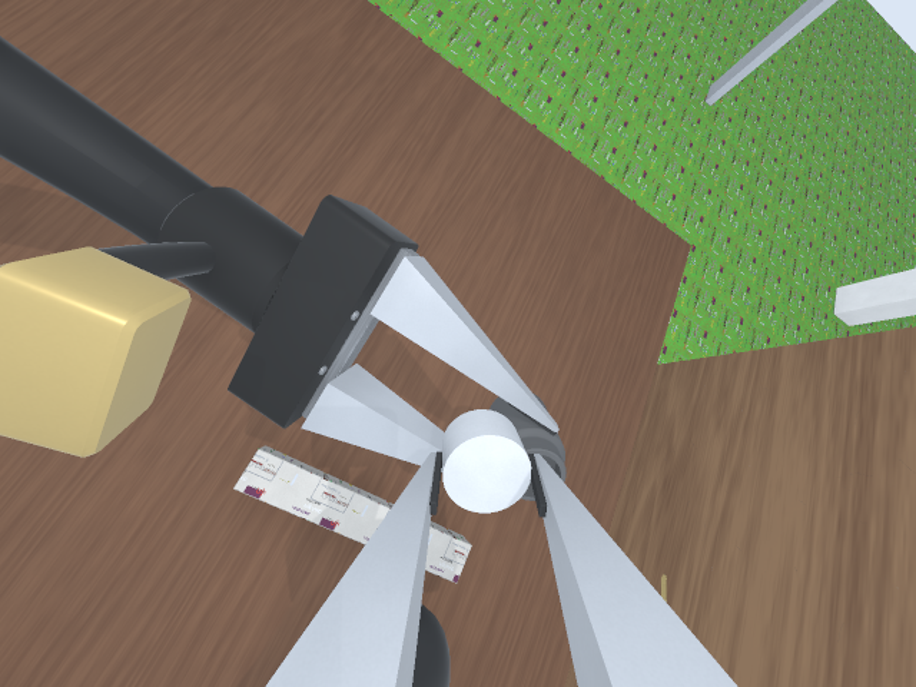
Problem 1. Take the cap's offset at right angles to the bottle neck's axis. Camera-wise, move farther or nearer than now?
Farther
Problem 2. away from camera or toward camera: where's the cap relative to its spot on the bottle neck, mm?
toward camera, 25.4 mm
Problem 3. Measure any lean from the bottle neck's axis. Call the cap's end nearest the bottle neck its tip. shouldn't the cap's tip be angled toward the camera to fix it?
yes
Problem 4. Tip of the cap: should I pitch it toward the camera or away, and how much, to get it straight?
Toward, 3°
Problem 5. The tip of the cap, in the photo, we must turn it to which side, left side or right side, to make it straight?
right
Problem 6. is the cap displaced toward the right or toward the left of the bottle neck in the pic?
toward the left
